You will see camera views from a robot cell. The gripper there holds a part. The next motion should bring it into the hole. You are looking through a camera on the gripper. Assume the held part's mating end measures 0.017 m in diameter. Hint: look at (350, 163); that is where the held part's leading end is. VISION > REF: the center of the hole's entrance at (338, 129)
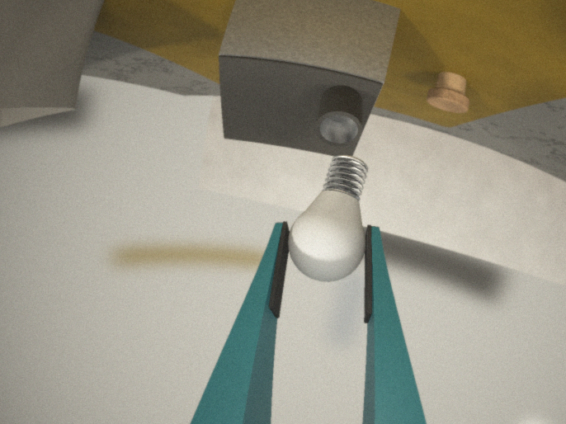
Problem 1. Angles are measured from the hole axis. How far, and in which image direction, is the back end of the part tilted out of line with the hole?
11° to the left
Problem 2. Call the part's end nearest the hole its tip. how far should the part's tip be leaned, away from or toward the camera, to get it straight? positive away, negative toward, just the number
+18°
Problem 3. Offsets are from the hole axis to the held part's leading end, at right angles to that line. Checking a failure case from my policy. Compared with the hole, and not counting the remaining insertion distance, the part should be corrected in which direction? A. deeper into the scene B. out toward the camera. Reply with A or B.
B
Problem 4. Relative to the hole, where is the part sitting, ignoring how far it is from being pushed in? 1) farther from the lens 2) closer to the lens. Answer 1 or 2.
1
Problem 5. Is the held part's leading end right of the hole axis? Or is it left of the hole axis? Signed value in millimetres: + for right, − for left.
+6.3
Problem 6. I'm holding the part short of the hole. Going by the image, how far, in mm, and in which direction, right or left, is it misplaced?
6.3 mm, right
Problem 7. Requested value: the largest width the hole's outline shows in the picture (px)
38 px
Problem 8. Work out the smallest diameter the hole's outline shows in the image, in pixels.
28 px
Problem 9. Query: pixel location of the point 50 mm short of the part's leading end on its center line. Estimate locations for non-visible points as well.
(317, 275)
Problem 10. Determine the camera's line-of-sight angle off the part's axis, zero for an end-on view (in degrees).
65°
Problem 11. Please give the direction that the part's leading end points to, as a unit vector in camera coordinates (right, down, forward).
[0.27, -0.96, 0.10]
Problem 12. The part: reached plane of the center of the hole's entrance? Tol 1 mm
No
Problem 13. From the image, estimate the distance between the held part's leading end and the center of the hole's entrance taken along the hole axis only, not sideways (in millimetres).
18.6 mm
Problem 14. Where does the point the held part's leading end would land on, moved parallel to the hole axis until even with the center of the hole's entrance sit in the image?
(351, 136)
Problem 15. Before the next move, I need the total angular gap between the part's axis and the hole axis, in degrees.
21°
